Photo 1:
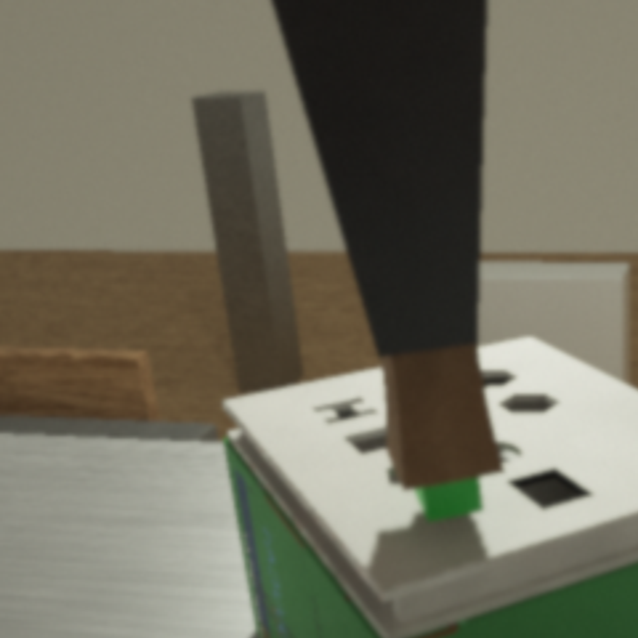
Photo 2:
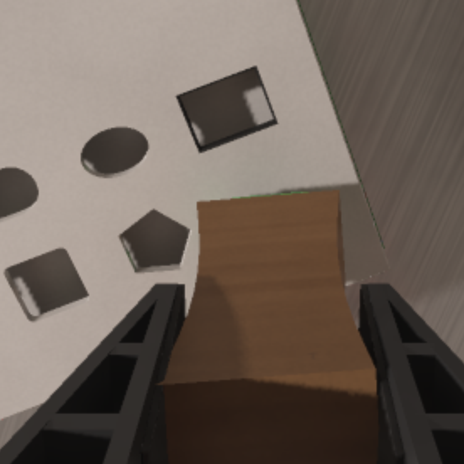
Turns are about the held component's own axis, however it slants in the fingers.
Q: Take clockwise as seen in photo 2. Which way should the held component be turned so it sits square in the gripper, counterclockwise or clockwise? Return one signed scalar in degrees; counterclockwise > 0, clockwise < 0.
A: -5
